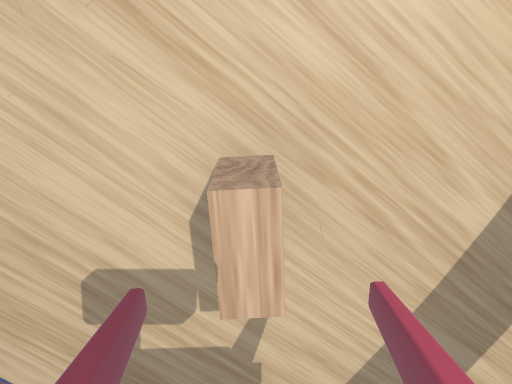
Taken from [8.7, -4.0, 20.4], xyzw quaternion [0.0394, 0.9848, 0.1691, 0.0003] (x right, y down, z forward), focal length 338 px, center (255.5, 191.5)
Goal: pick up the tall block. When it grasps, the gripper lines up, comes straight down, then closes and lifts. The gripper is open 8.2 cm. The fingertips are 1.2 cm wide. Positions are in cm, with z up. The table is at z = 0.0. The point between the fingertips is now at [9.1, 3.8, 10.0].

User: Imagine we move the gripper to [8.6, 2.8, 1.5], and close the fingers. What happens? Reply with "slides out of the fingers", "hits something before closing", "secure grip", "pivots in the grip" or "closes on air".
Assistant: secure grip

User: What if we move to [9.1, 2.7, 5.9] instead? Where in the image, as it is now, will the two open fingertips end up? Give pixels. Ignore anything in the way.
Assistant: [167, 225] and [341, 220]

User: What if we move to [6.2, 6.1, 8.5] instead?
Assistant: [232, 317] and [423, 311]
